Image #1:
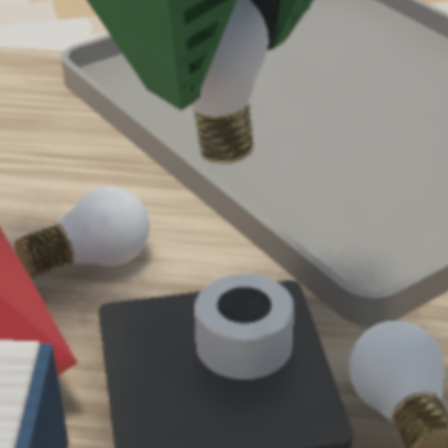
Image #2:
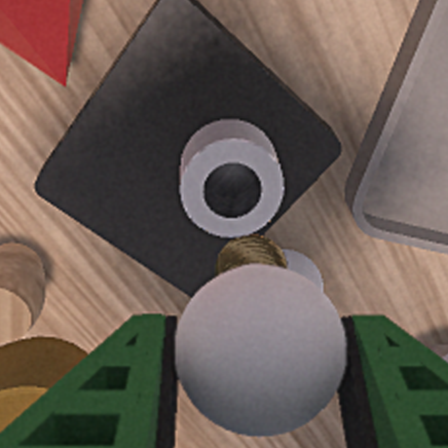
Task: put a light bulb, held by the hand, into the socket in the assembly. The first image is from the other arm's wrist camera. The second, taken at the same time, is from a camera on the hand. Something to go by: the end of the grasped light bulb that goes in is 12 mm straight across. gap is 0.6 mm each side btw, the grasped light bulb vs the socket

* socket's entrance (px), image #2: (232, 191)
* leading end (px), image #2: (251, 266)
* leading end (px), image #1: (227, 150)
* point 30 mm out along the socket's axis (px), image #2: (242, 258)
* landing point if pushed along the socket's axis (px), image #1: (228, 295)
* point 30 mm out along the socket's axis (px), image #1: (244, 202)
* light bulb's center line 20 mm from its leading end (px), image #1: (215, 67)
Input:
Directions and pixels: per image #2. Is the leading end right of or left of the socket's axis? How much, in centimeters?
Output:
right, 0.12 cm
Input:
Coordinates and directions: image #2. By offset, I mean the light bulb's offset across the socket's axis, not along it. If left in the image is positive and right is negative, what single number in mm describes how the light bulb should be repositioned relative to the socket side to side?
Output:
+1.2 mm
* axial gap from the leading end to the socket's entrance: 4.14 cm
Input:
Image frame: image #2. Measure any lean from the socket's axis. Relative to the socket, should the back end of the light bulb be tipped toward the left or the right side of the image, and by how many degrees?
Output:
Toward the right side, 2 degrees
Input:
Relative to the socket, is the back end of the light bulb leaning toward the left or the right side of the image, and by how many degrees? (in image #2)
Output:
Toward the left side, 2 degrees
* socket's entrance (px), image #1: (244, 304)
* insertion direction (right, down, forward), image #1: [-0.01, 0.79, 0.61]
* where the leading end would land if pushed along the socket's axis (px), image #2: (234, 169)
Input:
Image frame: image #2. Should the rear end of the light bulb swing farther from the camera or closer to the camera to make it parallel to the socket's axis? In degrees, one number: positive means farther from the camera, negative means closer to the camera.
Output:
6
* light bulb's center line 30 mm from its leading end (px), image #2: (261, 369)
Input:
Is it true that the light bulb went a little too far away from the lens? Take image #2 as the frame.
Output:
No
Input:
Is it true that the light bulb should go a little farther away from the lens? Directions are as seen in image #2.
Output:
Yes
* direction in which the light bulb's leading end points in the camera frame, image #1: [0.10, 0.80, 0.59]
